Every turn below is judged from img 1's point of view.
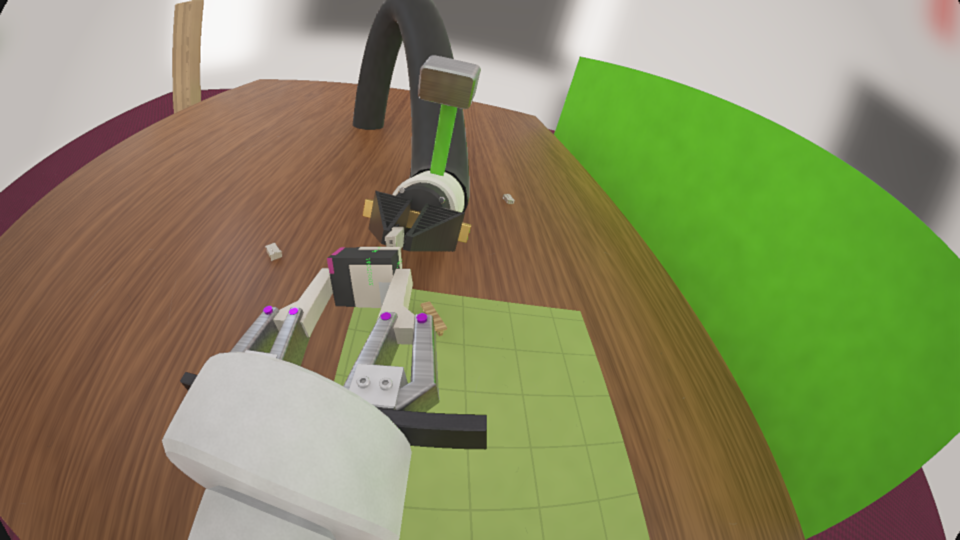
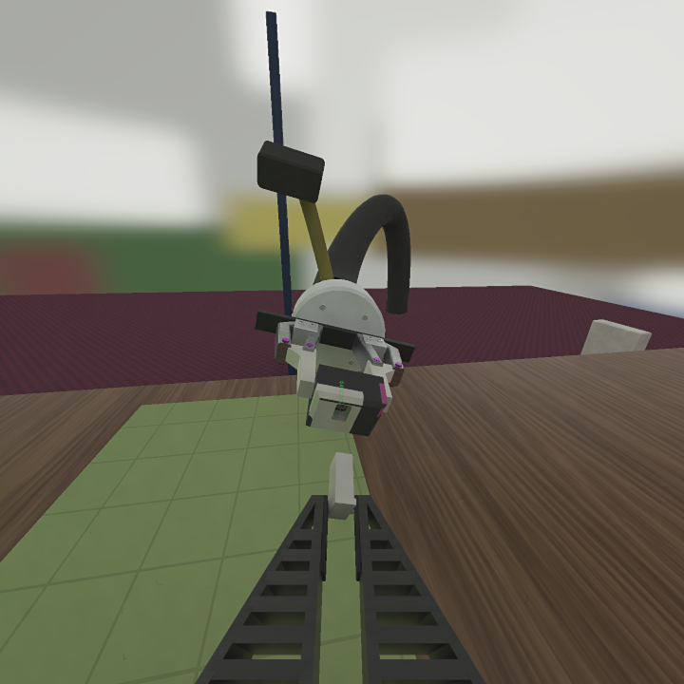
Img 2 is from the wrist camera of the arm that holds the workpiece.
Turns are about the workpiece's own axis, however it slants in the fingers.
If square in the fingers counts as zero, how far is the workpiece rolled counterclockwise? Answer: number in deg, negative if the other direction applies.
15.4

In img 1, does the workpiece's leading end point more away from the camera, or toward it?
Toward
